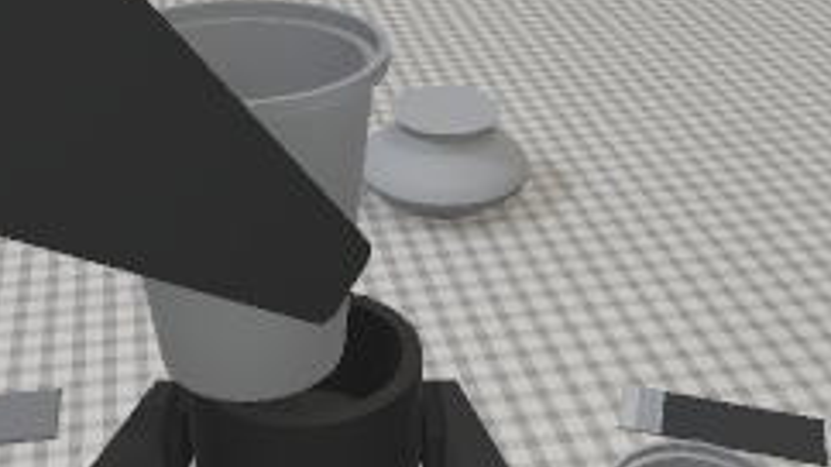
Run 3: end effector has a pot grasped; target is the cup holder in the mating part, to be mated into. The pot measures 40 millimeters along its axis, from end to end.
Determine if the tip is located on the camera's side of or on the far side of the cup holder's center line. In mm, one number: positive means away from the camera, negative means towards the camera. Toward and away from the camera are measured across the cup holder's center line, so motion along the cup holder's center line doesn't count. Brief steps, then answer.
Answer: Tip at [252, 345], cup holder at [302, 350]
Gap along the axis ≈ 0.2 mm
Pushed straight in, it lands at [252, 346]
Its miss has a component of 6.6 px away from the camera
Scale that way ≈ 4.53 px/mm
Offset = 6.6 / 4.53 = 1.5 mm
Answer: 1.5

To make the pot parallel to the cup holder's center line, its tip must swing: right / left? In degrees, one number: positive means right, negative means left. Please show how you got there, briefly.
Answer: Tip at [252, 345]
30 mm back along its center line: [238, 127]
If it were straight, that would be at [238, 127]
The difference has a component of 0.0 px right
At about 8.81 px/mm, that's 0.0 / 8.81 = 0.0 mm
Its back end leans asin(0.0 / 30) = 0° that way
Answer: 0
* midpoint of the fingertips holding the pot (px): [254, 227]
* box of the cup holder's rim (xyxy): [202, 296, 402, 412]
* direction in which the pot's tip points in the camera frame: [0.02, 0.87, 0.50]
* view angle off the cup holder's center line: 55 degrees
